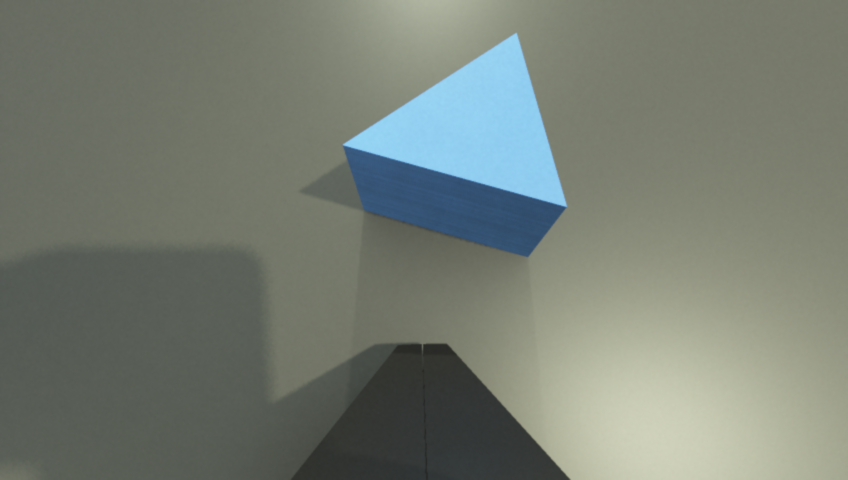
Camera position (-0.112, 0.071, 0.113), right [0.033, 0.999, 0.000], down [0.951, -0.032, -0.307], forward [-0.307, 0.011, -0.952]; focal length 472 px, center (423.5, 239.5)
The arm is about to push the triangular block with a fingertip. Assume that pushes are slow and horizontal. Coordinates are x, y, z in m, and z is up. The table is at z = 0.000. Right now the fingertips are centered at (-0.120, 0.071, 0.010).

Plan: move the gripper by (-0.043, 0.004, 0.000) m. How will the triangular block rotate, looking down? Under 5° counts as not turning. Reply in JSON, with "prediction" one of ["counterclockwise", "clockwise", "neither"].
{"prediction": "clockwise"}

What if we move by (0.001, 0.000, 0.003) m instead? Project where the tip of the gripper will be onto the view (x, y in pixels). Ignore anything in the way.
(422, 355)

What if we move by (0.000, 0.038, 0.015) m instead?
(628, 336)
